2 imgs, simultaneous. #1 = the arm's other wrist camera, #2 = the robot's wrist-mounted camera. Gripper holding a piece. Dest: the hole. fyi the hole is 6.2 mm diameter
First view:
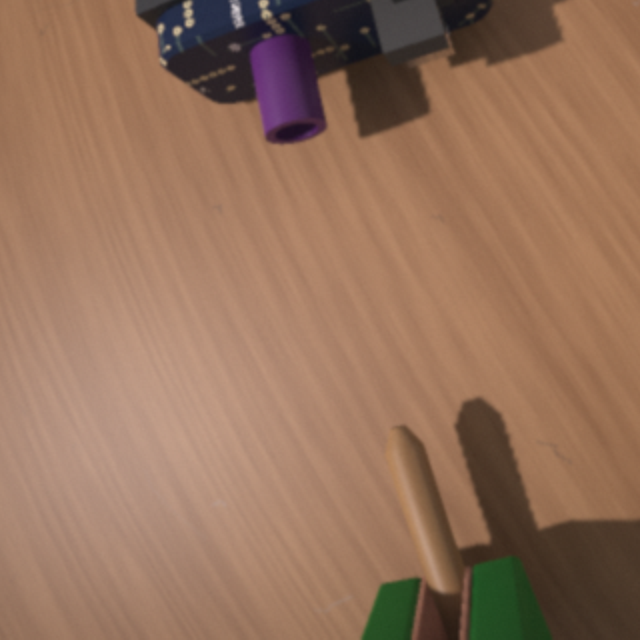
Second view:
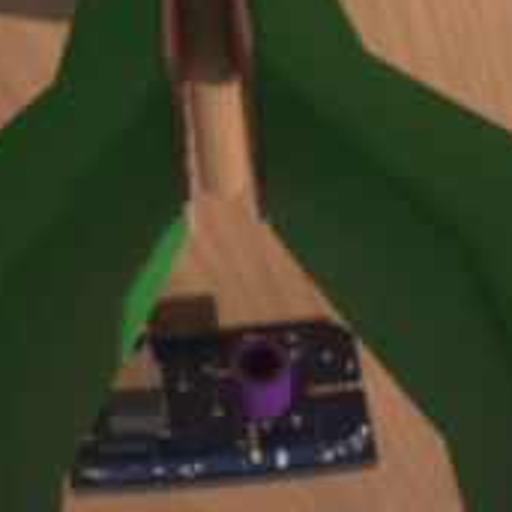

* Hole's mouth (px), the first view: (296, 131)
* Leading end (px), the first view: (397, 426)
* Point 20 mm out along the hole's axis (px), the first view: (328, 273)
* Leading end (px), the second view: (223, 193)
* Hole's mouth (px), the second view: (259, 362)
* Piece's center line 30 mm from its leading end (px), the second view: (205, 21)
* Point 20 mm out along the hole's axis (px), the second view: (254, 300)
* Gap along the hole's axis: 41.7 mm
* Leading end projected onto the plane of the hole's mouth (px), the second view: (240, 345)
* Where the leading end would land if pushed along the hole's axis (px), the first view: (320, 132)

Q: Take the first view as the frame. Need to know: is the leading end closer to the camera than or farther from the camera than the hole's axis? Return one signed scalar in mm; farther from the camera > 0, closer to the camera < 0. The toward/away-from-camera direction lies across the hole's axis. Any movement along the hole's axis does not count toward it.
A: +2.4

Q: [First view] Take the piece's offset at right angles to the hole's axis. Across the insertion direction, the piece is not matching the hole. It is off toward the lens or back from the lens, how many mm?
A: Back from the lens, 2.4 mm.

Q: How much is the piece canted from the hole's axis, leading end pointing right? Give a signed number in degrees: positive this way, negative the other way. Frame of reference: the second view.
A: 0

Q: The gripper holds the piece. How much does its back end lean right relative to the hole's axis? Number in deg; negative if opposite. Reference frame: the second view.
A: 0
